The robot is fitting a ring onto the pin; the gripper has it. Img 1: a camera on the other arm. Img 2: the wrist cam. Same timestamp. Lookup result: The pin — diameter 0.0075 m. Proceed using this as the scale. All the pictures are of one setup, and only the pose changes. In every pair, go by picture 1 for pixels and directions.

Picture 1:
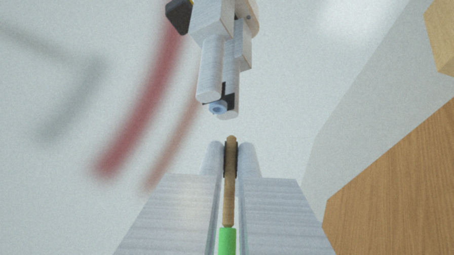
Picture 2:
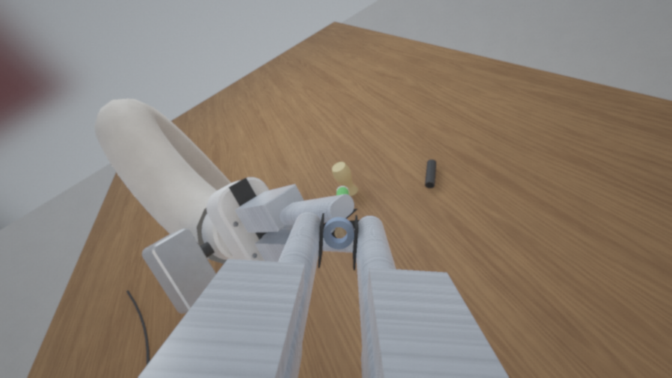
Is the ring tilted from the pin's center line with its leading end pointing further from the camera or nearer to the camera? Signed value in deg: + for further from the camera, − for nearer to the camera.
0

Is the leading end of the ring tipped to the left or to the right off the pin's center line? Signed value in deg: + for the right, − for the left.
0

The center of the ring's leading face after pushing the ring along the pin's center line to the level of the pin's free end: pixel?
(215, 138)

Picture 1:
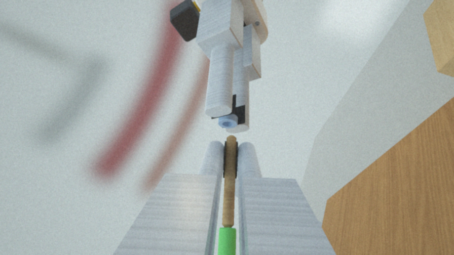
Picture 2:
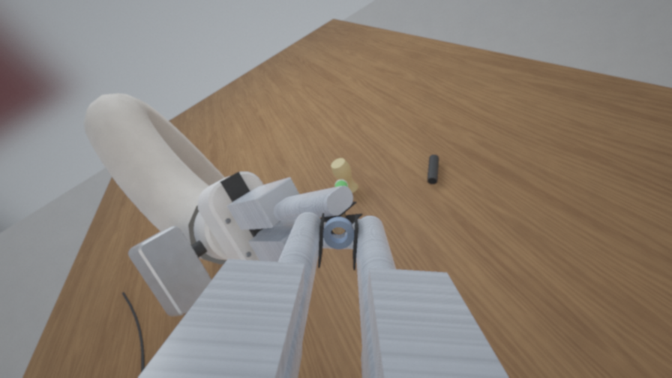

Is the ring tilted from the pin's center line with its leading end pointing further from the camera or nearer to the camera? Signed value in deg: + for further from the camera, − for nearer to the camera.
0

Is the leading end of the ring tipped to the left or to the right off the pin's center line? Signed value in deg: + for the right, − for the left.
0

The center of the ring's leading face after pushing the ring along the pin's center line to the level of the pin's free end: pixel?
(227, 137)
